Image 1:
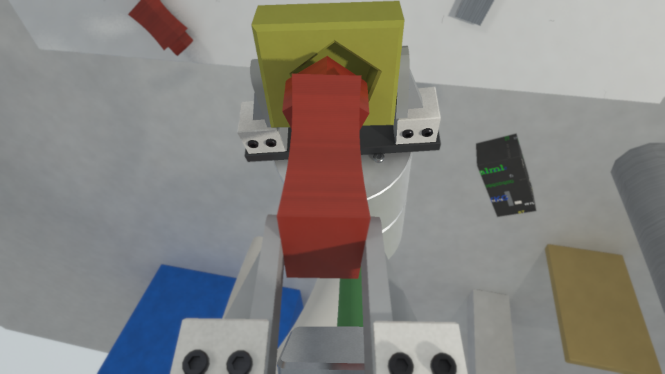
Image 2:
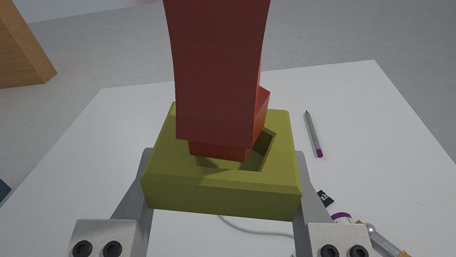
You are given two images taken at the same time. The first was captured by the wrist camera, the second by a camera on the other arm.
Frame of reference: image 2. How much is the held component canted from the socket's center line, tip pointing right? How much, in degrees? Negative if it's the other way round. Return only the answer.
0

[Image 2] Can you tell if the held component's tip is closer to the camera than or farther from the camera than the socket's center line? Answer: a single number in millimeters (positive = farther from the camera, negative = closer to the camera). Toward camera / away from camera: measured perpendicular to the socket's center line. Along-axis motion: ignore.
0

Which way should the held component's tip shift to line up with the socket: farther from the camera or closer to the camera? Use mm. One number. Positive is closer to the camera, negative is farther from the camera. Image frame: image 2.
0

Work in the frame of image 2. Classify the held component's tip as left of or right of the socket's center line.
left

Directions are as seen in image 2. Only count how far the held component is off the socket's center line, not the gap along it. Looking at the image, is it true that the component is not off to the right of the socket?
Yes

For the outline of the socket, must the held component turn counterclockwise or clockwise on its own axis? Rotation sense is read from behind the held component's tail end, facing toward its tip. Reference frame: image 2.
counterclockwise

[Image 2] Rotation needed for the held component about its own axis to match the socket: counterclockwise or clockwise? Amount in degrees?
counterclockwise, 4°

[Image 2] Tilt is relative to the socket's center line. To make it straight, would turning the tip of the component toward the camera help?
Yes

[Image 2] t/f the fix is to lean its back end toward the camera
false
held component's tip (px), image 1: (326, 89)
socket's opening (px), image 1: (335, 85)
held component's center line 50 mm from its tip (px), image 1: (323, 214)
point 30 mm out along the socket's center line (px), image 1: (335, 142)
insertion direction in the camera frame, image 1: [0.01, -0.74, 0.68]
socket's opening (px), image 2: (231, 139)
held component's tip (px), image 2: (222, 133)
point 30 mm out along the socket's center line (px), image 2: (237, 56)
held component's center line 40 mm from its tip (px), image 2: (226, 11)
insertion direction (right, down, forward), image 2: [-0.04, 0.76, 0.64]
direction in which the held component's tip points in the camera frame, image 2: [-0.04, 0.69, 0.72]
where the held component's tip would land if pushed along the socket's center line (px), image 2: (222, 138)
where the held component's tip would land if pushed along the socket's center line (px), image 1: (326, 85)

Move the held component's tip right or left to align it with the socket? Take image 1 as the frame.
right
